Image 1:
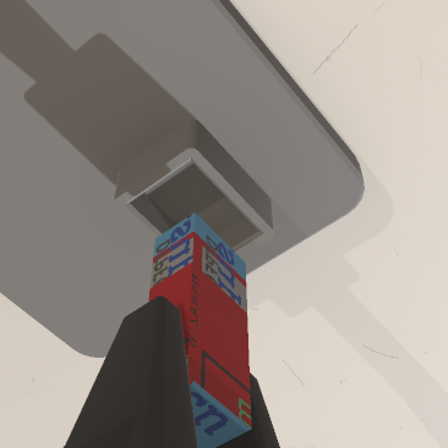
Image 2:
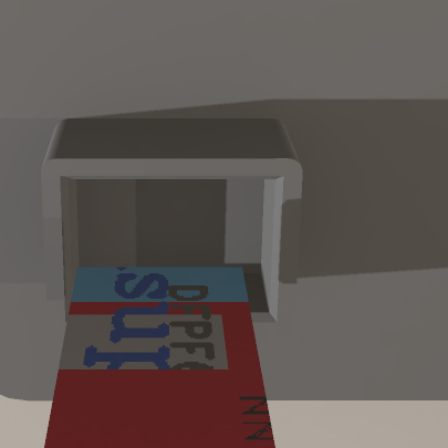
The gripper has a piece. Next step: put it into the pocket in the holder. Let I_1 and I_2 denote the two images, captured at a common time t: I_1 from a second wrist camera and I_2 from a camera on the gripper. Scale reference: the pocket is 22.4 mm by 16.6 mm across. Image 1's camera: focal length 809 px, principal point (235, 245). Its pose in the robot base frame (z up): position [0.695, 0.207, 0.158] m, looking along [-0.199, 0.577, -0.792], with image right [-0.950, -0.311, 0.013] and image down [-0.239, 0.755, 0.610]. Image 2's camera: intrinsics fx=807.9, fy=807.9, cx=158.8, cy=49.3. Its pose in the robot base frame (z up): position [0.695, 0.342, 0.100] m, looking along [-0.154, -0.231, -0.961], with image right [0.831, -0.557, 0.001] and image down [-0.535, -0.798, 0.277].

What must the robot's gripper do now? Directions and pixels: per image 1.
It's lined up and straight, so guide it straight in.
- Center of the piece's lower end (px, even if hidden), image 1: (201, 249)
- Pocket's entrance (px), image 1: (194, 219)
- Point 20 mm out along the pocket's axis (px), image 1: (192, 280)
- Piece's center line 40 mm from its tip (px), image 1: (195, 402)
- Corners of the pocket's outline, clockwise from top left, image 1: (128, 204), (190, 162), (259, 232), (198, 270)
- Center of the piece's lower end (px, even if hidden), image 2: (159, 308)
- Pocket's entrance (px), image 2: (171, 251)
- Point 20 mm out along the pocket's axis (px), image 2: (175, 370)
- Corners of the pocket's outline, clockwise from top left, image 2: (67, 182), (276, 182), (270, 316), (71, 316)
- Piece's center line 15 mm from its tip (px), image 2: (159, 416)
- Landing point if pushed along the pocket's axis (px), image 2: (159, 258)
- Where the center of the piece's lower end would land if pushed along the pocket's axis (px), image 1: (202, 221)
